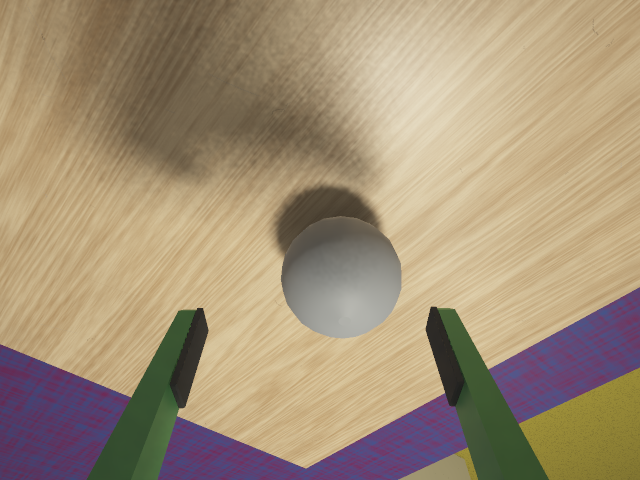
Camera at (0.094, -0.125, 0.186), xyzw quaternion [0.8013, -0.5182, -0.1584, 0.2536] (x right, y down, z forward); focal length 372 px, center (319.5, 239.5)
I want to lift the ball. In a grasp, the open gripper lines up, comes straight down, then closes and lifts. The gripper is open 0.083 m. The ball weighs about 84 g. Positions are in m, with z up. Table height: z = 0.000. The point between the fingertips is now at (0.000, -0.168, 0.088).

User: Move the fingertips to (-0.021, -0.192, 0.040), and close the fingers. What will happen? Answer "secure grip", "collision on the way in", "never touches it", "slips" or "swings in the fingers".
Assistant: secure grip

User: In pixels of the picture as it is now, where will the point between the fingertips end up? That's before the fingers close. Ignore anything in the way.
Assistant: (343, 288)

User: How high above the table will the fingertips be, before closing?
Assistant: 0.040 m

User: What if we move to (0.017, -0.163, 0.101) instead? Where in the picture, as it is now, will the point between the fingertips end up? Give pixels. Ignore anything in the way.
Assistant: (326, 310)

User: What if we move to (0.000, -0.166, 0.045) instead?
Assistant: (312, 248)

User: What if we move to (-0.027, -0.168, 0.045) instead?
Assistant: (295, 289)

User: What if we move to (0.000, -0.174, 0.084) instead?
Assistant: (332, 314)

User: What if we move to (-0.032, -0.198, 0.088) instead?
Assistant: (349, 384)

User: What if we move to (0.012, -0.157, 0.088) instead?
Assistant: (302, 286)

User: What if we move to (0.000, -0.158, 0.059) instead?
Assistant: (295, 261)
